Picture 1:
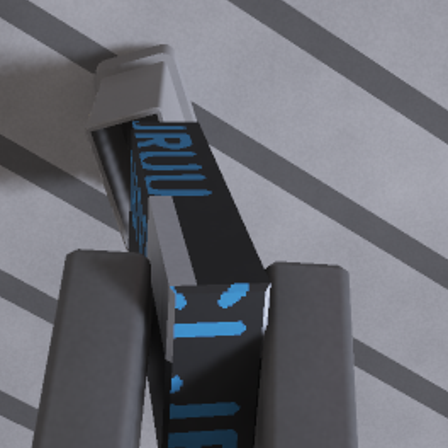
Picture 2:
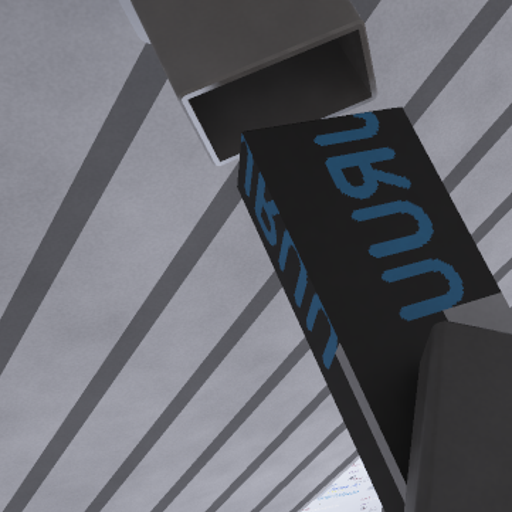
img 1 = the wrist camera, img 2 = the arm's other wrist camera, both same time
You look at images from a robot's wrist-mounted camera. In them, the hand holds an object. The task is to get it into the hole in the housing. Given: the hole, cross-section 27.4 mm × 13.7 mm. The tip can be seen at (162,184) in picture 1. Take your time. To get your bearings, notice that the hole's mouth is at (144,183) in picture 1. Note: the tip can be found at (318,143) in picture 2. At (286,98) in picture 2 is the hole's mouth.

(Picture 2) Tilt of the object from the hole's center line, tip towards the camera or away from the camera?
towards
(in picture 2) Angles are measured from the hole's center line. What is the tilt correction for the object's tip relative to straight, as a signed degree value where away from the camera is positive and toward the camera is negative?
+7.4°
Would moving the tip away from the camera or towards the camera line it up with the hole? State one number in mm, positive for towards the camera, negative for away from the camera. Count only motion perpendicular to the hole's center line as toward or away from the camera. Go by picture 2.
+4.7
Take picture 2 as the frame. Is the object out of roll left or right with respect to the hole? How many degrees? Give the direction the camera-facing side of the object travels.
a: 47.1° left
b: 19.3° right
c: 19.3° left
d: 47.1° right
b
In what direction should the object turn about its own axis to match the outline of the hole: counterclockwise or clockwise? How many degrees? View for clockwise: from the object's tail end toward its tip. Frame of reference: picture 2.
19.3° counterclockwise
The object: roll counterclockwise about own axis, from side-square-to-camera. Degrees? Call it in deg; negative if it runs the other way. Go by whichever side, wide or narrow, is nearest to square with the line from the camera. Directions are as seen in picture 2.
-25.7
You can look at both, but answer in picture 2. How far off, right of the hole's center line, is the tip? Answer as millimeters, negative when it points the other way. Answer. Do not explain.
+0.8
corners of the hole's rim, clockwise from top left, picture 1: (90,131), (156,113), (195,233), (132,250)
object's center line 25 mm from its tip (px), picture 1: (177,242)
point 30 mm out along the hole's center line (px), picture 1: (134,254)
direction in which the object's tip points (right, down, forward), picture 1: [-0.18, -0.31, 0.93]
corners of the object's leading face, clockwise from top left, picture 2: (244,131), (395,107), (379,153), (240,179)
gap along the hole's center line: 6.5 mm
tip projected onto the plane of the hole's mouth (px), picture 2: (302,115)
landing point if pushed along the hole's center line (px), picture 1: (163,171)
